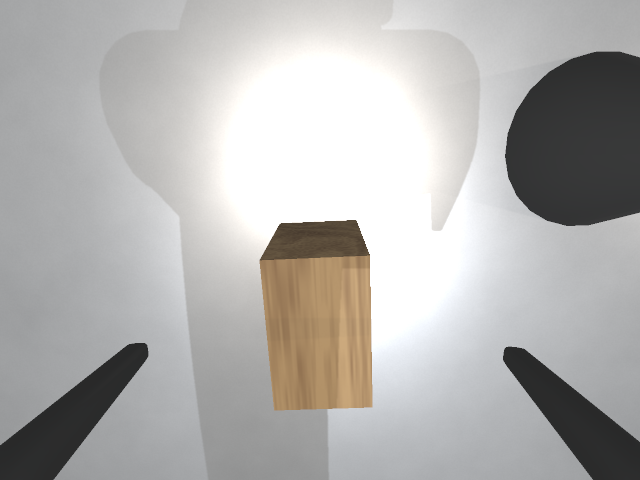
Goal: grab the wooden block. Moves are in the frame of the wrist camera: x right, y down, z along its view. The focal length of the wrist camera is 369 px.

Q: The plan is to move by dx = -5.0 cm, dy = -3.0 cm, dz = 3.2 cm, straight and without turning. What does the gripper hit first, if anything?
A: The wooden block

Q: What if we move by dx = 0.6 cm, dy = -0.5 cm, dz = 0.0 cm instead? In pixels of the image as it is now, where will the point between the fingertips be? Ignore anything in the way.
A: (345, 335)

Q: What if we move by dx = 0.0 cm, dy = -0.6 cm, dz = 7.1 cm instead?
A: (322, 296)
